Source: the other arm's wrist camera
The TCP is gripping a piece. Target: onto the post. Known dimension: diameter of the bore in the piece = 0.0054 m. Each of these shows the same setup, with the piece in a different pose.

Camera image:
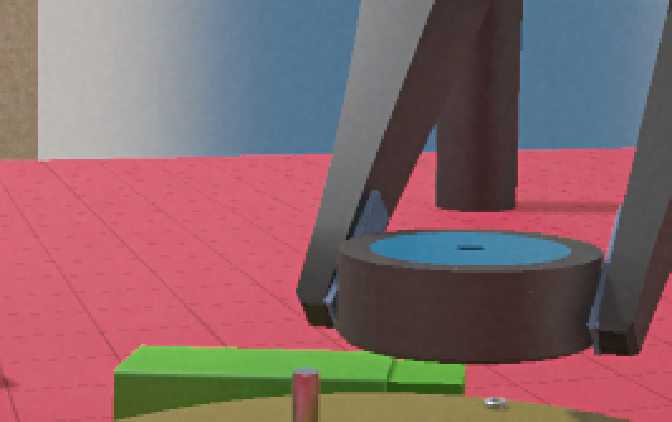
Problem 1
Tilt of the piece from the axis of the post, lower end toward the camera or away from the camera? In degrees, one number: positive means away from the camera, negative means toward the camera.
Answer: 0
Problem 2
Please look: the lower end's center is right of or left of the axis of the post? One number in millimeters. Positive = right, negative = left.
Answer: 29.6
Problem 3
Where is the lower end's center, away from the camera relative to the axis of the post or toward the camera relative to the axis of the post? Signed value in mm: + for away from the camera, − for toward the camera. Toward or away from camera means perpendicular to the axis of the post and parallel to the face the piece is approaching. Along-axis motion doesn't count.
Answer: 2.0
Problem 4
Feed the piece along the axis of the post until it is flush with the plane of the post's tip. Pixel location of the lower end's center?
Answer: [468, 369]
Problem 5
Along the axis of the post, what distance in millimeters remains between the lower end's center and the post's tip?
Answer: 6.6 mm

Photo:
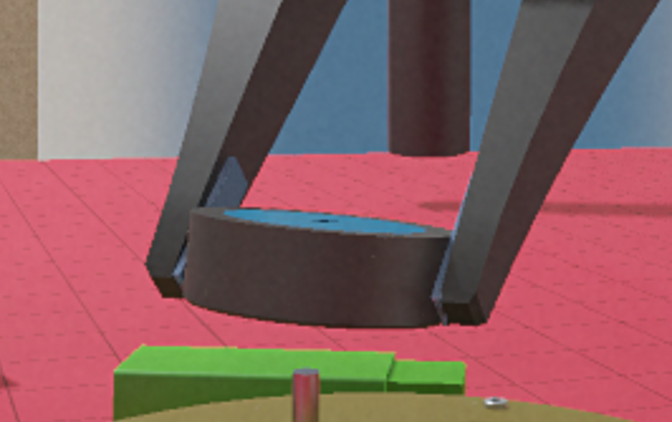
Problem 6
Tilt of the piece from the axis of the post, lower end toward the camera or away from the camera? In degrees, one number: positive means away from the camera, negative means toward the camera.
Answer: -4
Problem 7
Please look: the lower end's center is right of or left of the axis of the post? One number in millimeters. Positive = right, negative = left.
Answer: 1.8
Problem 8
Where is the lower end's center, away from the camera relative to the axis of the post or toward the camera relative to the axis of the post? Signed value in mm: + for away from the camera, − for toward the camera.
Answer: 0.1
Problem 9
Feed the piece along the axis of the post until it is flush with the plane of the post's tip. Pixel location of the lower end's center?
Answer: [316, 371]
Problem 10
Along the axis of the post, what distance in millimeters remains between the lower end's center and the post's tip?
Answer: 11.4 mm

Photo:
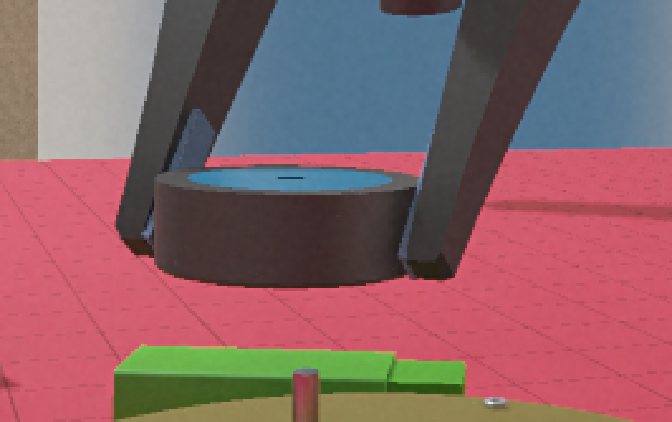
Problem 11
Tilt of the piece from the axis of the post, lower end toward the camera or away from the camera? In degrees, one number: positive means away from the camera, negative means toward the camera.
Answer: 0
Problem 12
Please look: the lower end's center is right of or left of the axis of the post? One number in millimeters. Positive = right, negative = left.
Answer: -3.3
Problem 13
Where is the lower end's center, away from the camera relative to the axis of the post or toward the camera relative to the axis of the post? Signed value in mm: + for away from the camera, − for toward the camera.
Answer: 2.0
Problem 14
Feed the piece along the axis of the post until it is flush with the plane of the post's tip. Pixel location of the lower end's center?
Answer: [288, 368]
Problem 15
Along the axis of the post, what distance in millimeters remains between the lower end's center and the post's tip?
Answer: 19.0 mm
